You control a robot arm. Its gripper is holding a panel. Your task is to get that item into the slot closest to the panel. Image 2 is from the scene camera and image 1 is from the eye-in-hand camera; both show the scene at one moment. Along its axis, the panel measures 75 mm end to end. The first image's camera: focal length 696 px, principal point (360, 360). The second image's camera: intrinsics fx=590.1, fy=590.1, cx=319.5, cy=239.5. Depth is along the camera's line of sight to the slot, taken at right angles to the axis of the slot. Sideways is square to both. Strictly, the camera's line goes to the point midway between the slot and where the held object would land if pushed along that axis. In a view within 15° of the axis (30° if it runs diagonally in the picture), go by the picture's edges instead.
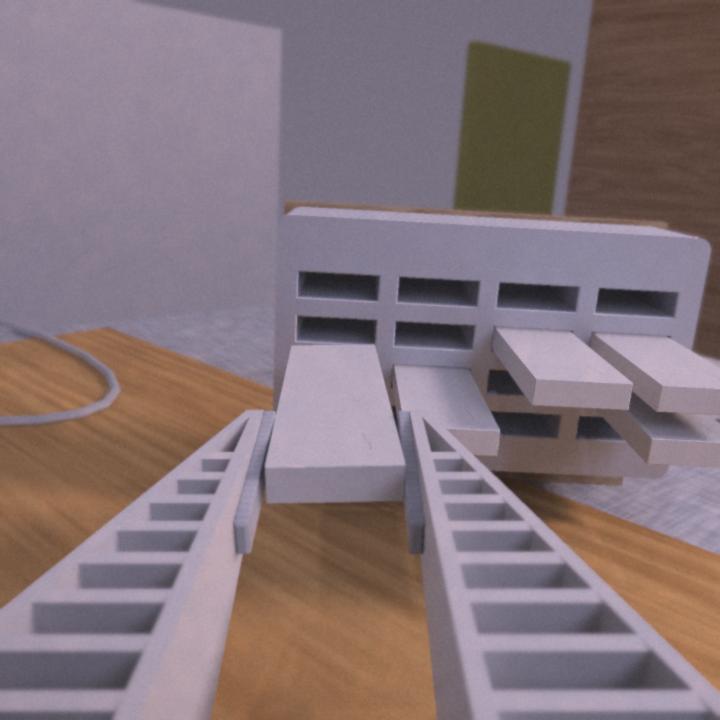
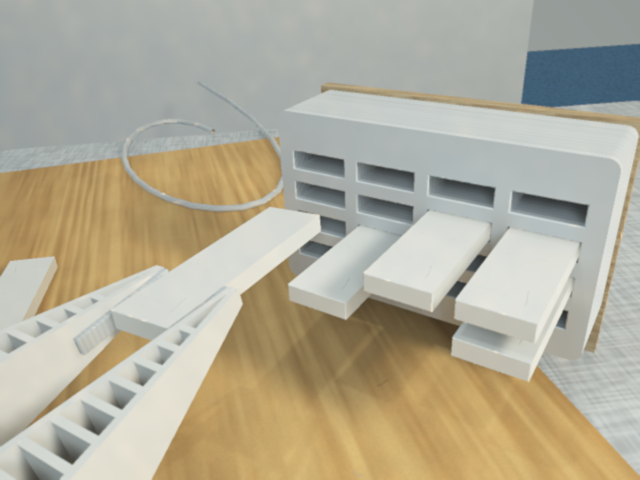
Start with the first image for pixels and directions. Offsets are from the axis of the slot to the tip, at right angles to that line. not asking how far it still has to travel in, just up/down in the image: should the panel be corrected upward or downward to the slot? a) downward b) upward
b
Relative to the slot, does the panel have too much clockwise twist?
No.
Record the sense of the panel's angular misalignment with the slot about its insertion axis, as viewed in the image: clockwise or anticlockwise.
anticlockwise
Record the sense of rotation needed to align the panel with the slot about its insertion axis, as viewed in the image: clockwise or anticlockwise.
clockwise
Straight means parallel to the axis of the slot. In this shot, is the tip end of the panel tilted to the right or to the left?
It's tilted to the left.
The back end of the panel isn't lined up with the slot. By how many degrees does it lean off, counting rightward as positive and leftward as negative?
+2°
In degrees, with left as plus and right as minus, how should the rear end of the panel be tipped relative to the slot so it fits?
+2°
